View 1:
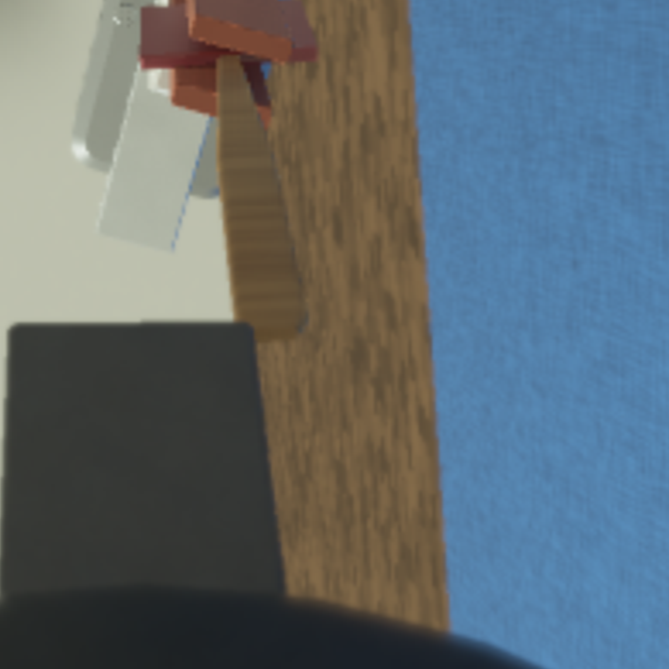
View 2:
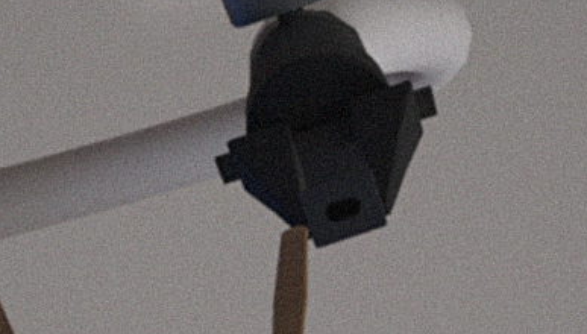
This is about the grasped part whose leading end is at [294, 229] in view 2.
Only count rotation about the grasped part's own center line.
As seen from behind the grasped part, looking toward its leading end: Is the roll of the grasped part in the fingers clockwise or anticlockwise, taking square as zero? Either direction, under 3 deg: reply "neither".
clockwise
